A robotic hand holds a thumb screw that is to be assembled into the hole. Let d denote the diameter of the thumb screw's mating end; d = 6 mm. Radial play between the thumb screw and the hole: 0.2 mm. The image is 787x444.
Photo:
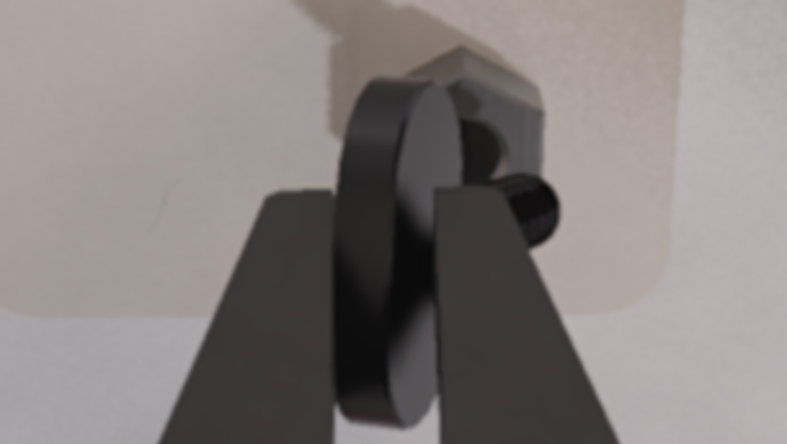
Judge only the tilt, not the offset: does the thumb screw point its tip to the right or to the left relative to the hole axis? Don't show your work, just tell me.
right
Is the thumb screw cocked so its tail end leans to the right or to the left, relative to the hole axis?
left
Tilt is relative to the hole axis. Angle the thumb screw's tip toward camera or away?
toward
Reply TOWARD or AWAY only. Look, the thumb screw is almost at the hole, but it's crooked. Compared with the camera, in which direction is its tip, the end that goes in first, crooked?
AWAY
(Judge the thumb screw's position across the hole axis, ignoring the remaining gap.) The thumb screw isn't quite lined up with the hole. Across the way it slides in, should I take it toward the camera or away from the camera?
toward
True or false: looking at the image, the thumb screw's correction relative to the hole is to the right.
False
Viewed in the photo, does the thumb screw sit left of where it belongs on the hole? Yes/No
No
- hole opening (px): (462, 158)
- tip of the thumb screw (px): (526, 209)
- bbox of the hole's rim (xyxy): [424, 122, 501, 193]
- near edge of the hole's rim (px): (456, 123)
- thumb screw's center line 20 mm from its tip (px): (457, 231)
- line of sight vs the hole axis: 27.6°
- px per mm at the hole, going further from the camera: 11.0
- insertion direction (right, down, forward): [-0.03, -0.29, 0.96]
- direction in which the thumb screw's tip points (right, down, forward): [0.30, 0.13, 0.94]
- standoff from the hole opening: 6 mm
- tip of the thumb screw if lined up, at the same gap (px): (467, 193)
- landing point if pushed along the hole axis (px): (519, 174)
